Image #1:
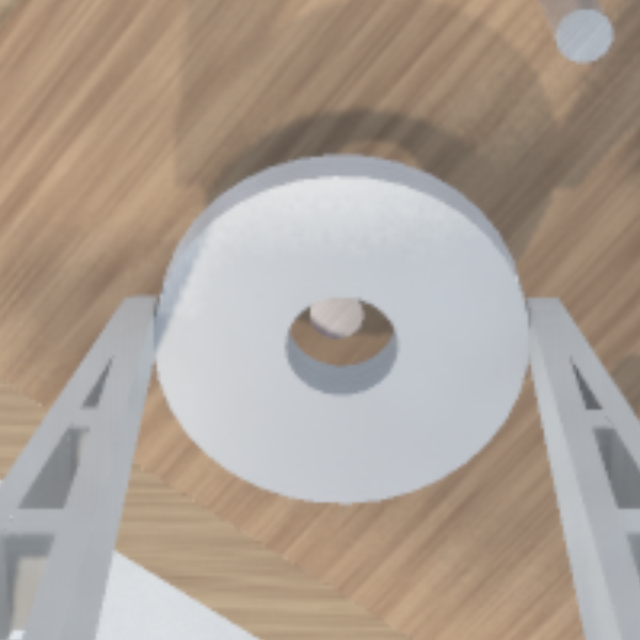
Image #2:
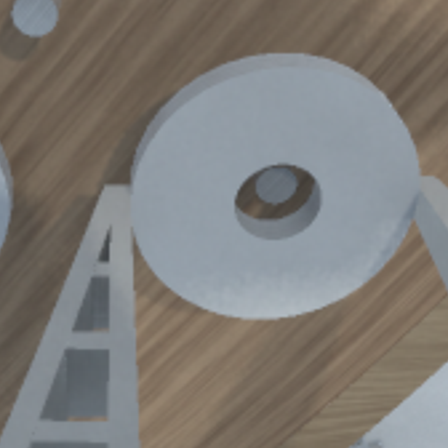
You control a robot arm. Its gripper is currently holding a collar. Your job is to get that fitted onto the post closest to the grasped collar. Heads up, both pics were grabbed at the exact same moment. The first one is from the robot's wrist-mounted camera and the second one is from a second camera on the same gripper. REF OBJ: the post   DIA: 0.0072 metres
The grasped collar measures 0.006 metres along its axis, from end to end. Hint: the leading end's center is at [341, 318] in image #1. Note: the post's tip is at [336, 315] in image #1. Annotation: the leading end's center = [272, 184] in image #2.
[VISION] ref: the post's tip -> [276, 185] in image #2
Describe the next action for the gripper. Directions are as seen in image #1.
It's lined up and straight, so push it straight on.
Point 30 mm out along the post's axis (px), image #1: [334, 466]
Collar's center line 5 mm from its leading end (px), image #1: [341, 340]
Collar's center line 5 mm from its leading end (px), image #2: [277, 198]
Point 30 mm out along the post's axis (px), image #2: [308, 287]
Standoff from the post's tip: 0 mm
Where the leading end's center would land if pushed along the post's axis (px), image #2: [272, 183]
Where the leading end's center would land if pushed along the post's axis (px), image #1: [341, 318]
